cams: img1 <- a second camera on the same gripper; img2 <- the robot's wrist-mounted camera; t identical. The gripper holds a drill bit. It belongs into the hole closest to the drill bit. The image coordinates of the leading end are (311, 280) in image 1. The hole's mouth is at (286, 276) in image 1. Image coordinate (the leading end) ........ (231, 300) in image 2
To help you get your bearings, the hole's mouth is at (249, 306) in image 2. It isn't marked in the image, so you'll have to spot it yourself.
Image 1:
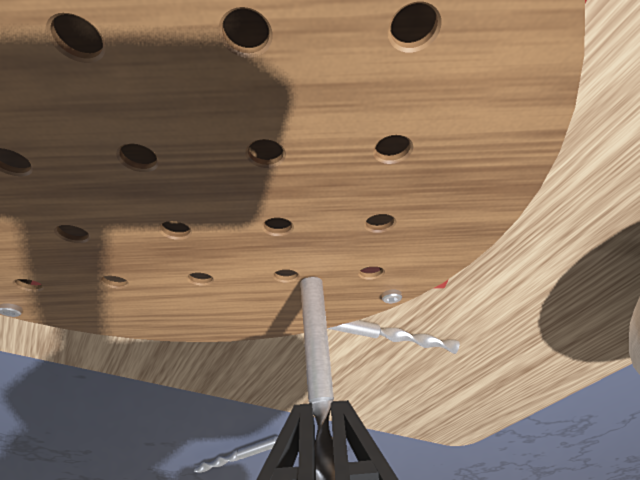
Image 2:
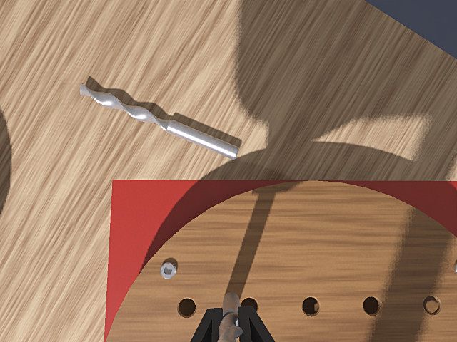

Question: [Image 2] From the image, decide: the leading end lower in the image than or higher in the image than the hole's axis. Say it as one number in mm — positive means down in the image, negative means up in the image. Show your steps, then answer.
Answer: Leading end at (231, 300), hole at (249, 306)
Gap along the axis ≈ 0.3 mm
Pushed straight in, it lands at (231, 300)
Its miss has a component of 7.0 px up in the image
Scale that way ≈ 2.89 px/mm
Offset = 7.0 / 2.89 = 2.4 mm
Final answer: -2.4
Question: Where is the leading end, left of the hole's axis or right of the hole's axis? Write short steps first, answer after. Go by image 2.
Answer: Leading end at (231, 300), hole at (249, 306)
Gap along the axis ≈ 0.3 mm
Pushed straight in, it lands at (231, 300)
Its miss has a component of 18.2 px left
Scale that way ≈ 2.76 px/mm
Offset = 18.2 / 2.76 = 6.6 mm
Final answer: left
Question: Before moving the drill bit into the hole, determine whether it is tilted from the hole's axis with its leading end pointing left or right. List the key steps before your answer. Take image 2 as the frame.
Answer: Leading end at (231, 300)
30 mm back along its center line: (230, 319)
If it were straight, that would be at (236, 319)
The difference has a component of 5.5 px left
At about 3.56 px/mm, that's 5.5 / 3.56 = 1.5 mm
Its back end leans asin(1.5 / 30) = 3° that way, so its leading end points right
Final answer: right
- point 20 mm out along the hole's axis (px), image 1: (285, 350)
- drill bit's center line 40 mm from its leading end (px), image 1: (324, 443)
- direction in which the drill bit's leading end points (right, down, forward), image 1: [-0.08, -0.83, 0.55]
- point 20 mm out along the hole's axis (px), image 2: (255, 319)
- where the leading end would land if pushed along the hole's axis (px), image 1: (311, 279)
